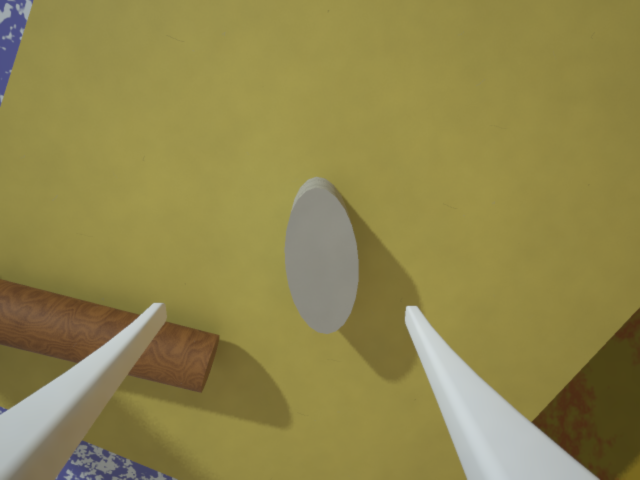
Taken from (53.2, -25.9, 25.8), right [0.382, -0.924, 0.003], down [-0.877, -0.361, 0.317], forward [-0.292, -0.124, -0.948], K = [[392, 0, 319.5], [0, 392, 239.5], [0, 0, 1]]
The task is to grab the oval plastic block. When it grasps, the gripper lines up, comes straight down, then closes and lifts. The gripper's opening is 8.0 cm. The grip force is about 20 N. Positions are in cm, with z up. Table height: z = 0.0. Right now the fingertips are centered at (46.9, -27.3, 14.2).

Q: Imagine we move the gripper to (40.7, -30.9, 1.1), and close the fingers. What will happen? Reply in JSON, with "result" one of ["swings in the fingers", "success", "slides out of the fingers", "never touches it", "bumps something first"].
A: {"result": "slides out of the fingers"}

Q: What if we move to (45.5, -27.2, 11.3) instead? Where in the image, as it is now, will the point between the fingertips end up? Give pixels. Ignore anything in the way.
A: (275, 303)

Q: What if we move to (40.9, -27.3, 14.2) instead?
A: (230, 441)

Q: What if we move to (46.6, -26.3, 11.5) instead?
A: (265, 276)

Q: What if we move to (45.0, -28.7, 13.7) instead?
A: (302, 361)
